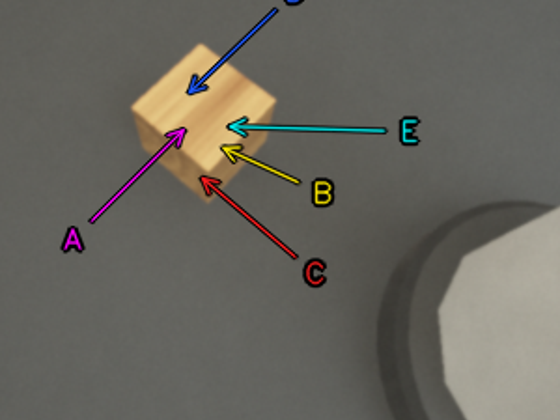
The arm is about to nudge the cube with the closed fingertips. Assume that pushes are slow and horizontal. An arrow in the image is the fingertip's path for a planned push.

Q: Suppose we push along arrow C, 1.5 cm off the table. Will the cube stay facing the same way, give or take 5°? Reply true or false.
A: false
